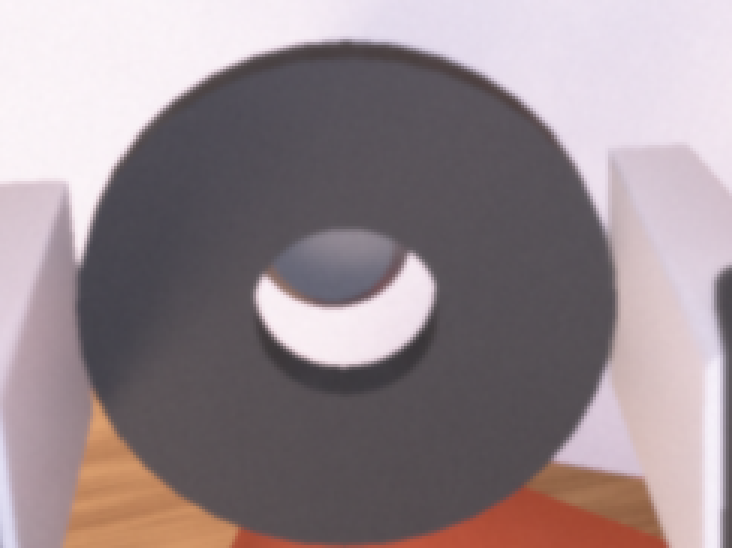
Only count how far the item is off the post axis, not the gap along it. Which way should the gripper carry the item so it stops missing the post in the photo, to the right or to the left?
It should carry it to the left.
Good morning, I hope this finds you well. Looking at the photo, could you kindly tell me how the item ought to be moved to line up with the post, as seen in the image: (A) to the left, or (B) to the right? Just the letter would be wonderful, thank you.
A
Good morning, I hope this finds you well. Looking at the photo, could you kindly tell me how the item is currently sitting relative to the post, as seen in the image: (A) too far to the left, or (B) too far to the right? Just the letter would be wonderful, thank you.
B
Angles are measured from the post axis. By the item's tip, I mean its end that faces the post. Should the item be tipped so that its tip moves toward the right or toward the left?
Its tip should move toward the right.
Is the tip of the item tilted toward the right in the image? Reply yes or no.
no
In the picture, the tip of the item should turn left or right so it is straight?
right
